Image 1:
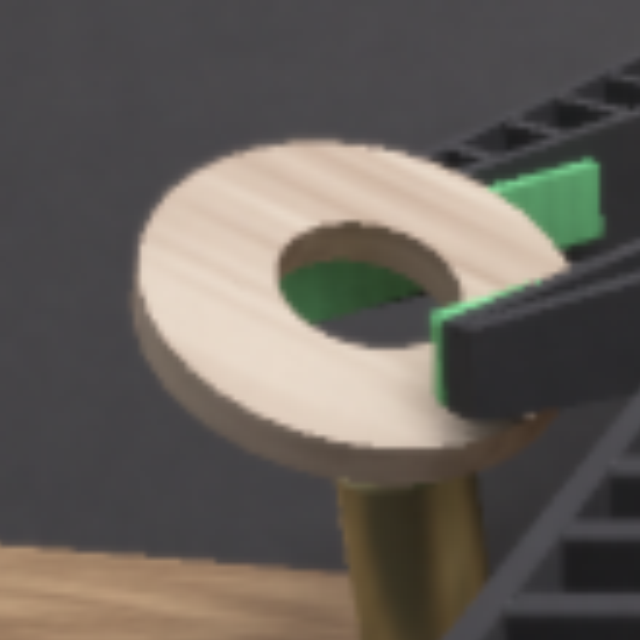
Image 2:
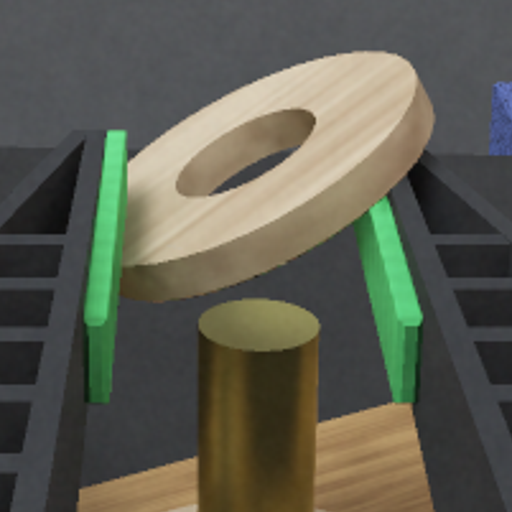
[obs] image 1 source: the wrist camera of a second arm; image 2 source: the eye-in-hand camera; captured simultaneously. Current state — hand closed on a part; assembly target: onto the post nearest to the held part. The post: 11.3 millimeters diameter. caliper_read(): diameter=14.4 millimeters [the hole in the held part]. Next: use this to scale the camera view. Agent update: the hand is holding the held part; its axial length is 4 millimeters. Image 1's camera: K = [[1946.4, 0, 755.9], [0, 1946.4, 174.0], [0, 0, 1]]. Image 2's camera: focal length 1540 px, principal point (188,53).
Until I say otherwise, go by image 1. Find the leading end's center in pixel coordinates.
(359,322)
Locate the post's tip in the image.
(404,459)
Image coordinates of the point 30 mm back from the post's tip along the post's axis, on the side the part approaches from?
(356,104)
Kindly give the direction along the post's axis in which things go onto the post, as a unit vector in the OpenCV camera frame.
[0.06, 0.94, 0.32]
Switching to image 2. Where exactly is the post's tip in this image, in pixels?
(258,324)
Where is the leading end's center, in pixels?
(264,188)
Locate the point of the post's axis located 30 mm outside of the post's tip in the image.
(264,11)
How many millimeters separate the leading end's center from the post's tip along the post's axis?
12.7 mm
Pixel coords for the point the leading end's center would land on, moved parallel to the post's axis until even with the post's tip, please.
(262,314)
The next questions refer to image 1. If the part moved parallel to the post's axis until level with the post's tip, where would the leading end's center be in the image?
(380,467)
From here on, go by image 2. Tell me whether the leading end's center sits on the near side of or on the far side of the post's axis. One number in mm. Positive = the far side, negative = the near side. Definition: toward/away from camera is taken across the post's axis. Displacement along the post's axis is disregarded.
2.1
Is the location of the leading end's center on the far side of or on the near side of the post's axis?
Far side
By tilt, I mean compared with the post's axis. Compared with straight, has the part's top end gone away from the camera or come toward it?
Toward
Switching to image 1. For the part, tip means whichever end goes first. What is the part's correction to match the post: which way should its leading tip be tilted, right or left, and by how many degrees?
Right, 17.4 degrees
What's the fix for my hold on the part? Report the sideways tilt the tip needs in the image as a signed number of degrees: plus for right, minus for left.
17.4°
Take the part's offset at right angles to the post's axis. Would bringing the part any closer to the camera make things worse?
Yes
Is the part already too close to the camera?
Yes
